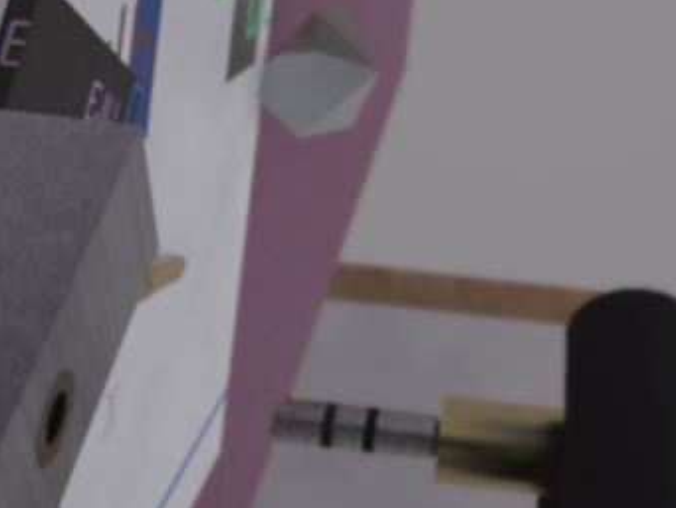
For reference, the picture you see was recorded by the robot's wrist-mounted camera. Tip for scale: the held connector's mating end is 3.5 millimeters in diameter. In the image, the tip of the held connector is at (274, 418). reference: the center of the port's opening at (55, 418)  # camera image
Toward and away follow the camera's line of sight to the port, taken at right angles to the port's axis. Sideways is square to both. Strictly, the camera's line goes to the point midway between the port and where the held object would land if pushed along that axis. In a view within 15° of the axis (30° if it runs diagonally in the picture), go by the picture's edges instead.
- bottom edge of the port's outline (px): (48, 446)
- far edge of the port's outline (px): (63, 418)
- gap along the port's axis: 17 mm
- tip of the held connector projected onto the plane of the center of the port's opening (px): (69, 396)

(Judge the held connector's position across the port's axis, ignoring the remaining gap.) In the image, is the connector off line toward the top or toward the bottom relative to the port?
Toward the top

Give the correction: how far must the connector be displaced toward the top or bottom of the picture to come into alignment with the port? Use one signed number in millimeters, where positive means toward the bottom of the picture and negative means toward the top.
+2 mm

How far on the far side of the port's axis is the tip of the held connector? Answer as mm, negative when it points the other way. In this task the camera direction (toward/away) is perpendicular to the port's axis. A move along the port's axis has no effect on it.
2

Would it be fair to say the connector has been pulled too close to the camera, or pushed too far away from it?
pushed

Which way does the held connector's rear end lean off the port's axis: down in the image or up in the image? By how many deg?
down, 1 deg

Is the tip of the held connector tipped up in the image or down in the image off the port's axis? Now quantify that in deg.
up, 1 deg
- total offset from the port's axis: 3 mm
